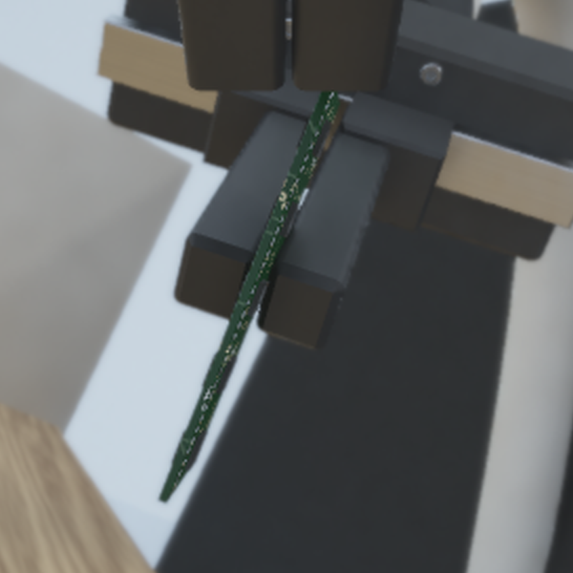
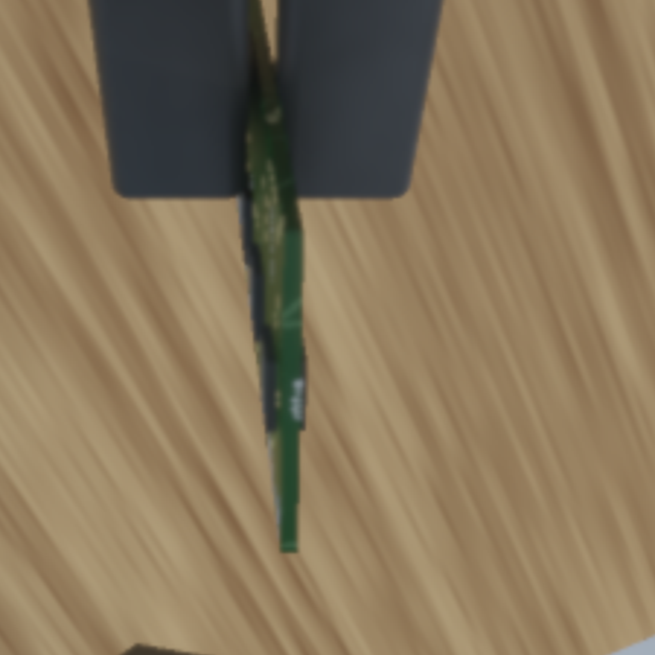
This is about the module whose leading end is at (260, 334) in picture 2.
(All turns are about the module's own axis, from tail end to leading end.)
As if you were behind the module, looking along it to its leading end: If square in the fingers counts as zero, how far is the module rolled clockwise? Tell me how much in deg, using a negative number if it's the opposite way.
-4
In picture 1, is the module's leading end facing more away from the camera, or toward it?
Toward
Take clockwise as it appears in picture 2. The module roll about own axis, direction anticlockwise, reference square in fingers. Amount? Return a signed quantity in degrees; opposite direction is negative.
+4
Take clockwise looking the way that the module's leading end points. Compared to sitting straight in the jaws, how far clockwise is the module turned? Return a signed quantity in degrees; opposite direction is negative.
-4
